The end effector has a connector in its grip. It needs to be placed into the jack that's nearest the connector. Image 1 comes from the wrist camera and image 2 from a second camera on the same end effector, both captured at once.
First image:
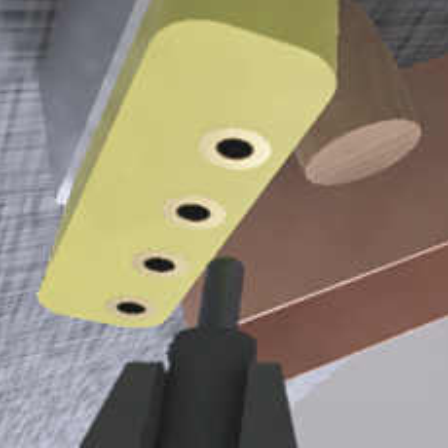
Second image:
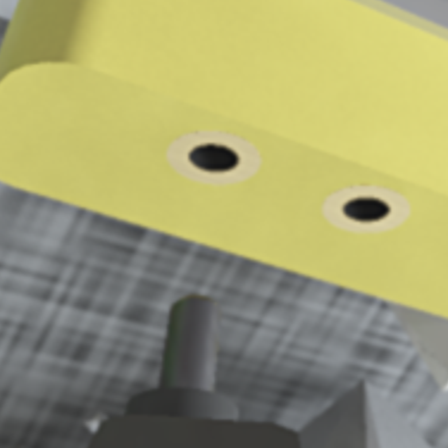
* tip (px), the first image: x=226, y=262
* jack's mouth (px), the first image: x=235, y=148
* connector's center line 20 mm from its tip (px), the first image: x=205, y=419
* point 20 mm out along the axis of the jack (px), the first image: x=218, y=270
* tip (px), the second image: x=197, y=302
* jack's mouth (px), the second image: x=214, y=158
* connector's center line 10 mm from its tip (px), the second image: x=183, y=399
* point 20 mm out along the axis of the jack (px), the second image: x=190, y=319
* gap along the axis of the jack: 1.86 cm
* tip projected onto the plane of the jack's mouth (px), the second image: x=218, y=154
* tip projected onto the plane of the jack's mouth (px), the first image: x=241, y=150
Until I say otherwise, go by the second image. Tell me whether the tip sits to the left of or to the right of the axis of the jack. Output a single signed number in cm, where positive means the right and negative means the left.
0.05
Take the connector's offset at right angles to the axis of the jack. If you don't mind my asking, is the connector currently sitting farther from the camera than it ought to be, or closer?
closer
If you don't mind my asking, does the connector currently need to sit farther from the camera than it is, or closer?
farther
